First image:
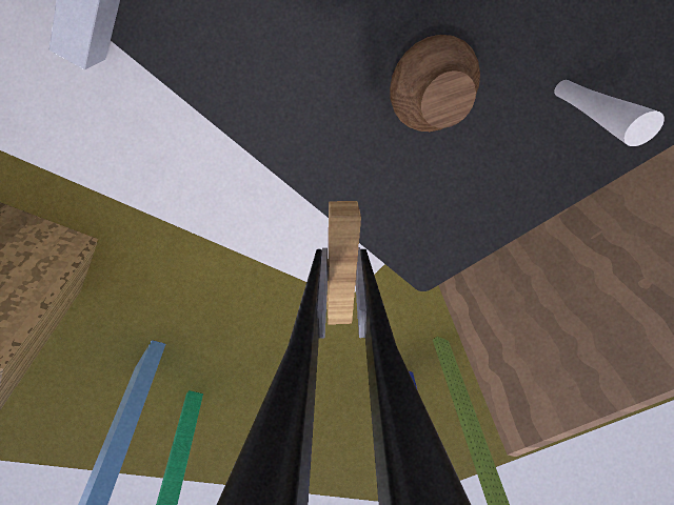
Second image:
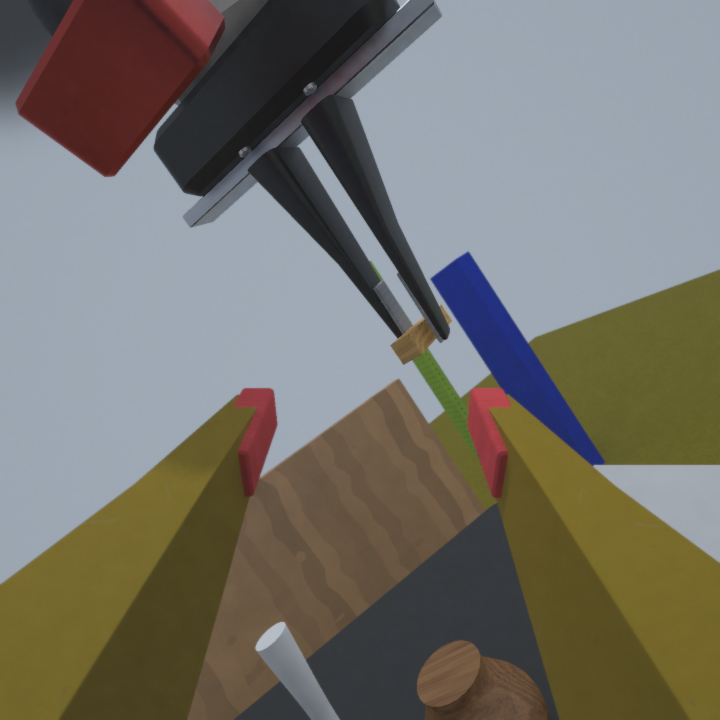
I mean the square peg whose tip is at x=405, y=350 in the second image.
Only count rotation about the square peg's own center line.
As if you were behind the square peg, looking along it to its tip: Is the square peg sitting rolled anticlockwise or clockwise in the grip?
Clockwise
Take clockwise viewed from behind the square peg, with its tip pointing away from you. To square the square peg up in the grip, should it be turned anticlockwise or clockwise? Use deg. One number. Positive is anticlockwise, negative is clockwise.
4
